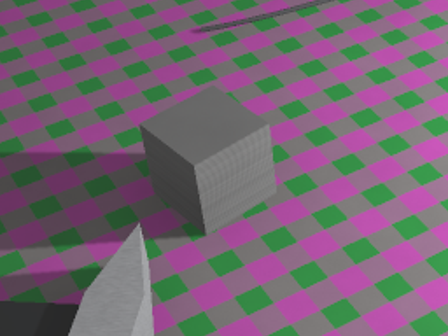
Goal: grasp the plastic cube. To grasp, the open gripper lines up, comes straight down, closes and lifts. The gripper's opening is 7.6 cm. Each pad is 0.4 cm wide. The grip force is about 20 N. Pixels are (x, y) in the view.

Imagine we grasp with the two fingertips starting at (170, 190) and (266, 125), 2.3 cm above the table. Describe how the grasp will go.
It's held firmly, and lifts cleanly.
